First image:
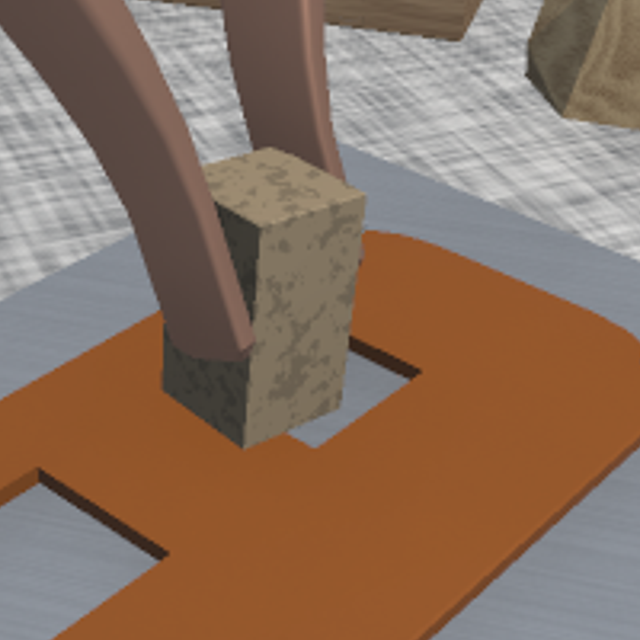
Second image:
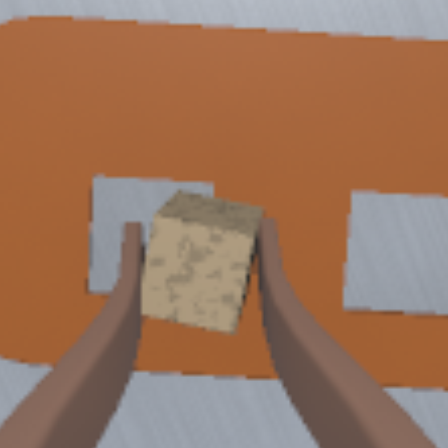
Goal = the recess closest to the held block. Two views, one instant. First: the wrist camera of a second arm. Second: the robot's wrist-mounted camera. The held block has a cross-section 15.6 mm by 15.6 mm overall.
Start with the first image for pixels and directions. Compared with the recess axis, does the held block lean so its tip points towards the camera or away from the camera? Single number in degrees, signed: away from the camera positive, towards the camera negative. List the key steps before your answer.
If it were straight, the held block would be seen about 53° from end-on
It's seen about 57° from end-on
Its back end leans 57 - 53 = 4° away from the camera, so its tip points towards the camera
Answer: -4
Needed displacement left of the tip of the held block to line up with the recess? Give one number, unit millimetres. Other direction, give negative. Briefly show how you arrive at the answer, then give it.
Tip at (250, 400), recess at (305, 373)
Gap along the axis ≈ 2.4 mm
Pushed straight in, it lands at (250, 416)
Its miss has a component of 53.4 px left
Scale that way ≈ 7.9 px/mm
Offset = 53.4 / 7.9 = 6.8 mm
Answer: -6.8
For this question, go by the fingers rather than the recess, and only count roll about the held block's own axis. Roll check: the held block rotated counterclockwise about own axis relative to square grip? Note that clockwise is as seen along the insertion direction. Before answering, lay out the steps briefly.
Across its tip, its midline runs from (201, 420) to (297, 381)
Square in the fingers, that would run from (211, 426) to (288, 376)
So it's rolled about 12° clockwise
Answer: No
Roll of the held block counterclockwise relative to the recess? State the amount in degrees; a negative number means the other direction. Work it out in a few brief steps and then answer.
Across its tip, its midline runs from (201, 420) to (297, 381)
Matched to the recess, that would run from (207, 424) to (292, 378)
So it's rolled about 7° clockwise
Answer: -7
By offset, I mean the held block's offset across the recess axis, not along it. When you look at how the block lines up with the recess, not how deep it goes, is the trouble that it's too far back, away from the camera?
No
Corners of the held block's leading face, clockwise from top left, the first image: (161, 391), (257, 355), (340, 409), (243, 451)
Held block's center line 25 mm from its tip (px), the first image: (265, 213)
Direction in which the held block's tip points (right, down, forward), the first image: [-0.08, 0.82, 0.57]
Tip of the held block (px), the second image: (213, 241)
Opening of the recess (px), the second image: (150, 239)
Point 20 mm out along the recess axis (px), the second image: (142, 263)
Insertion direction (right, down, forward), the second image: [0.01, -0.16, 0.99]
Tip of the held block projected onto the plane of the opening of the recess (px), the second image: (213, 238)
